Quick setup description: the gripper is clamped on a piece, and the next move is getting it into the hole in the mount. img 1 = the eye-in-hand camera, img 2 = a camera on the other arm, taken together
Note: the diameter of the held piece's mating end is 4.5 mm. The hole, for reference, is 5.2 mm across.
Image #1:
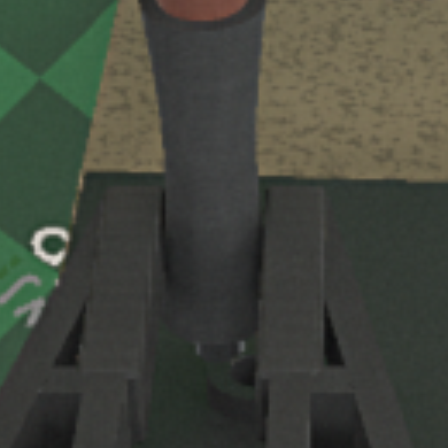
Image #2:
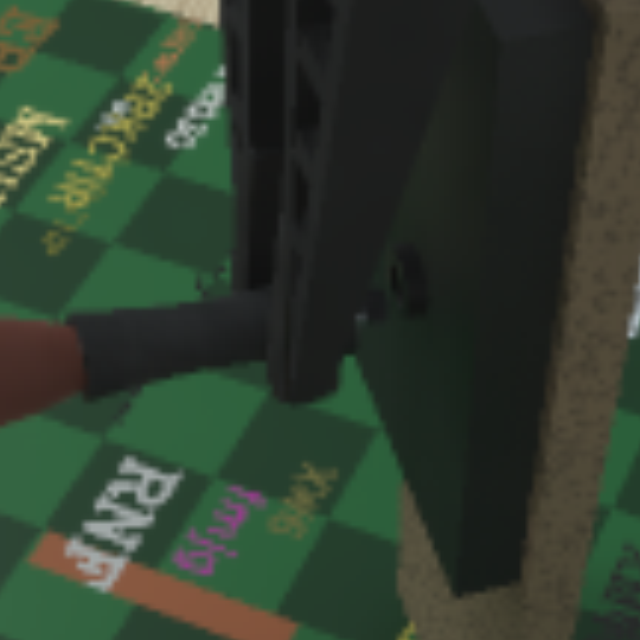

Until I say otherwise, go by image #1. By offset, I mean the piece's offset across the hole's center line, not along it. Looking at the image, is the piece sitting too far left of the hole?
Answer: Yes

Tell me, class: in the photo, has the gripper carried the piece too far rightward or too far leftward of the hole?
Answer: It has carried it too far leftward.

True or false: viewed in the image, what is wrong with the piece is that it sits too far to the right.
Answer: False

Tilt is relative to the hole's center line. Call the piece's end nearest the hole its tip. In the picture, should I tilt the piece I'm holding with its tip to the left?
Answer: Yes

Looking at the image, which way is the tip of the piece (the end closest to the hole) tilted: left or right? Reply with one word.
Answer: right

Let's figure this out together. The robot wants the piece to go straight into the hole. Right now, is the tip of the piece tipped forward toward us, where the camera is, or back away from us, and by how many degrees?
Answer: Back away from us, 6 degrees.

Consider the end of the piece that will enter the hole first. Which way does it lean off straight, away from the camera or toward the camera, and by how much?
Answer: Away from the camera, 6°

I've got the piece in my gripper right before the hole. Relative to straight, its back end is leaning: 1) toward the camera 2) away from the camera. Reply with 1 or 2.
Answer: 1
